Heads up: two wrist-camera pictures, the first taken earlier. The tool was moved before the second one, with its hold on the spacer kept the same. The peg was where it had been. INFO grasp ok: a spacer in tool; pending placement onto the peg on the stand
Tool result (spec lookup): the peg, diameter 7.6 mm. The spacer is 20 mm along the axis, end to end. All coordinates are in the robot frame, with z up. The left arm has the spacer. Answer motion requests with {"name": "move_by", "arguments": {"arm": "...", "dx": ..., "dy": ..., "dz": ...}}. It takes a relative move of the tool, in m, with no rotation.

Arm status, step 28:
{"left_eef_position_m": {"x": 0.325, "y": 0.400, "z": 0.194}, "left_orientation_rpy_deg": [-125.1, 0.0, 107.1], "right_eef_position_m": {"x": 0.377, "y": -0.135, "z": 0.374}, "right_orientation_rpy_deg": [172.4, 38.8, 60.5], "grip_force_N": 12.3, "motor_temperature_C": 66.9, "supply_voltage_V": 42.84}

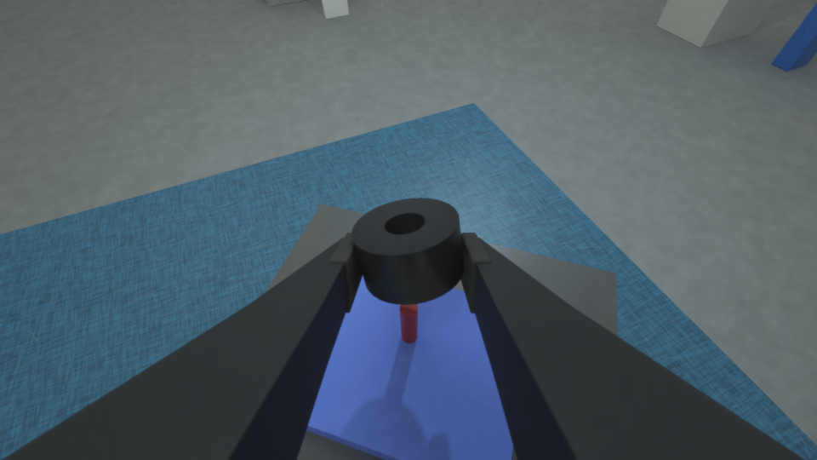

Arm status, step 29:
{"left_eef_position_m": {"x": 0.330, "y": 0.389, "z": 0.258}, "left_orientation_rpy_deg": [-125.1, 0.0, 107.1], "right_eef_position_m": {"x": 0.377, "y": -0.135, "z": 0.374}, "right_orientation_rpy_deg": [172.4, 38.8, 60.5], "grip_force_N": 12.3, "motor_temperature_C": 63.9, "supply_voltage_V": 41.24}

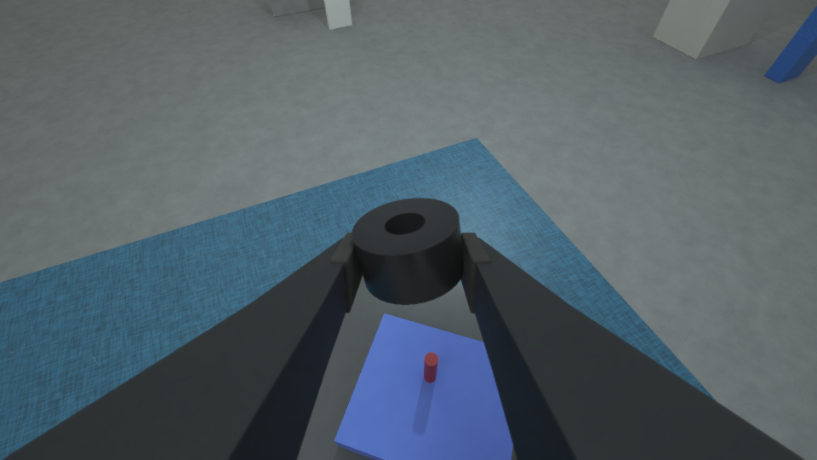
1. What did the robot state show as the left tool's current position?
{"x": 0.330, "y": 0.389, "z": 0.258}
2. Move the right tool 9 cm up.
{"name": "move_by", "arguments": {"arm": "right", "dx": 0.000, "dy": 0.000, "dz": 0.090}}
